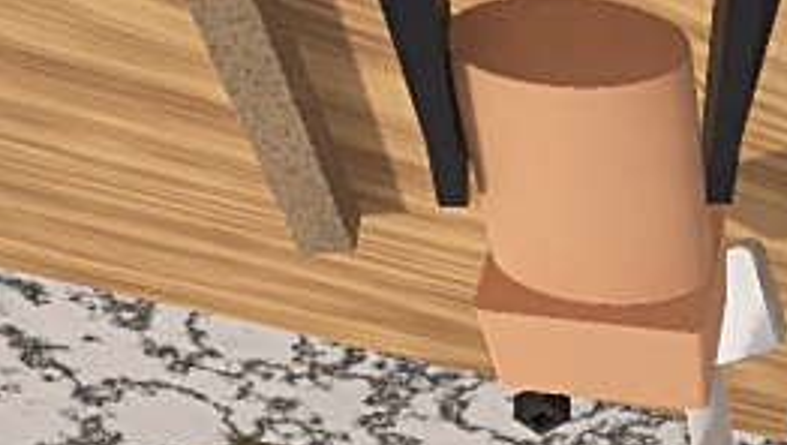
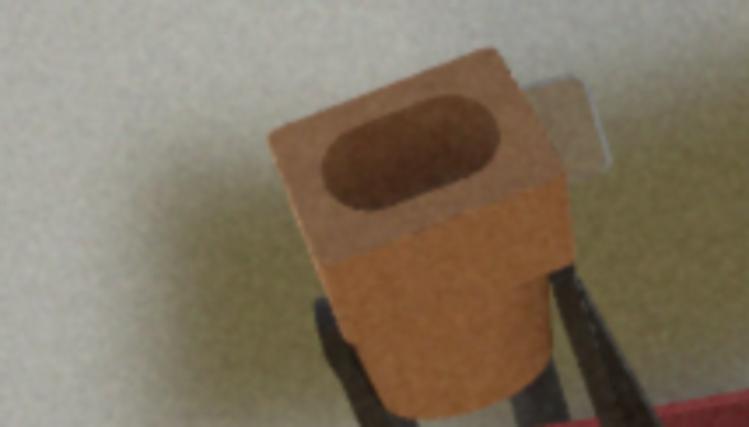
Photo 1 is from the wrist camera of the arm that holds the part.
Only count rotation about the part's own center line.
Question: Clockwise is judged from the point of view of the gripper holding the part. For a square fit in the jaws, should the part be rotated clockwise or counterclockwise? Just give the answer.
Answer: Counterclockwise

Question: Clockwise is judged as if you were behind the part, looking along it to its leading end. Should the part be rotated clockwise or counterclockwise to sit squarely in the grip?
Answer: Counterclockwise
